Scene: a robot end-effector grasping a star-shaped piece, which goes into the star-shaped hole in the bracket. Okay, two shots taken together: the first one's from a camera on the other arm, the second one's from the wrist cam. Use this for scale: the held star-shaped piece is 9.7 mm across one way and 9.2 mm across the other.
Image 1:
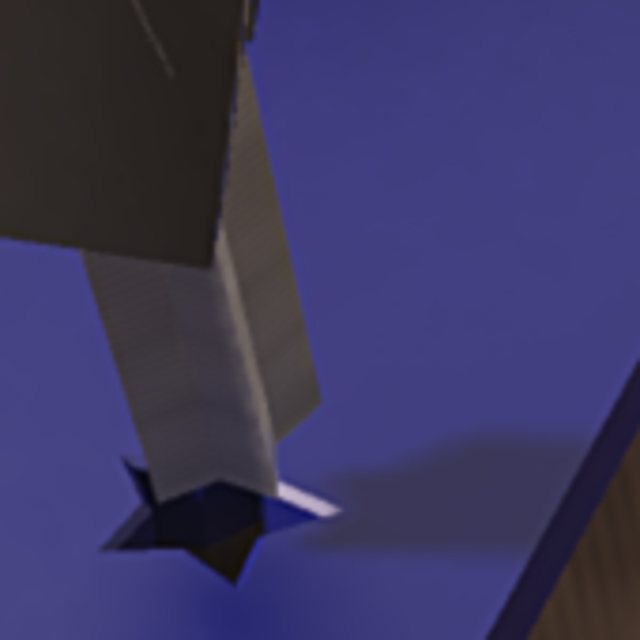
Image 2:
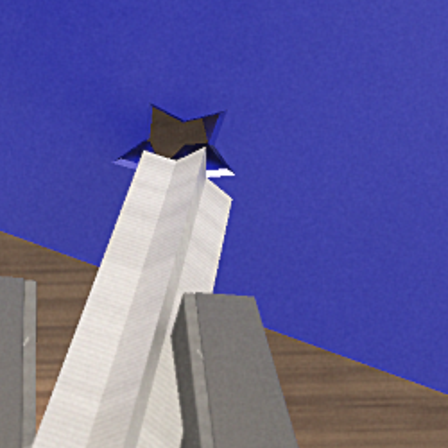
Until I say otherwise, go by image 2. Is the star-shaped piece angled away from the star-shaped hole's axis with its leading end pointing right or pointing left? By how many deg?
13° right
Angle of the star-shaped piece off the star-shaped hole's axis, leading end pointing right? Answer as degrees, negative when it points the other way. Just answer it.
13
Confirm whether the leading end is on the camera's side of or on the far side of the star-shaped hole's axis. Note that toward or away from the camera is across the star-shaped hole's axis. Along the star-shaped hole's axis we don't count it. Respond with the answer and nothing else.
far side
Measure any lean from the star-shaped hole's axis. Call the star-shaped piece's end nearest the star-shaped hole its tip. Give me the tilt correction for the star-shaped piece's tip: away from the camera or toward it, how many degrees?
Toward the camera, 10°
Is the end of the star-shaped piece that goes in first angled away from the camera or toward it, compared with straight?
away
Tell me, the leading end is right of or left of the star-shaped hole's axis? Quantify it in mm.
0.4 mm left
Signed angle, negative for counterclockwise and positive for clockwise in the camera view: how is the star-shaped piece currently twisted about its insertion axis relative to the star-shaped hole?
-19°
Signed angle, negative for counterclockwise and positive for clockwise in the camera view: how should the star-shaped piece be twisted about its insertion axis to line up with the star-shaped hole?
19°
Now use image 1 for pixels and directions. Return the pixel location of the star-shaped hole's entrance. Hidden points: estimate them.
[212, 505]
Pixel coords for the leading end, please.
[225, 434]
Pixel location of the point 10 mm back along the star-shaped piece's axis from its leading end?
[191, 309]
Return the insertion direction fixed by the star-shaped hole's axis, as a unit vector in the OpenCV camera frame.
[0.03, 0.75, 0.66]
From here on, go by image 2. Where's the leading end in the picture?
[180, 186]
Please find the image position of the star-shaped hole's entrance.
[177, 151]
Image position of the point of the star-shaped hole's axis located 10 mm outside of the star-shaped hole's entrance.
[189, 210]
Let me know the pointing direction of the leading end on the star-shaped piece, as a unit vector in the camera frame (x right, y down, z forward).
[0.24, -0.43, 0.87]
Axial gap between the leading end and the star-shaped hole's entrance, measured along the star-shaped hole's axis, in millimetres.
4.8 mm
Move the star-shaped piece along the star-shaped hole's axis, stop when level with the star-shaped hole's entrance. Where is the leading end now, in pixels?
[174, 159]
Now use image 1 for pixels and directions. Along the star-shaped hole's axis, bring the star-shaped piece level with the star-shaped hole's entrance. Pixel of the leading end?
[229, 507]
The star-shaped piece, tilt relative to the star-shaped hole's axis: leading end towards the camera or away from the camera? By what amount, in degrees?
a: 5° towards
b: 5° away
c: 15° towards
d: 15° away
d
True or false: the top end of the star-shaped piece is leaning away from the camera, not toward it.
False
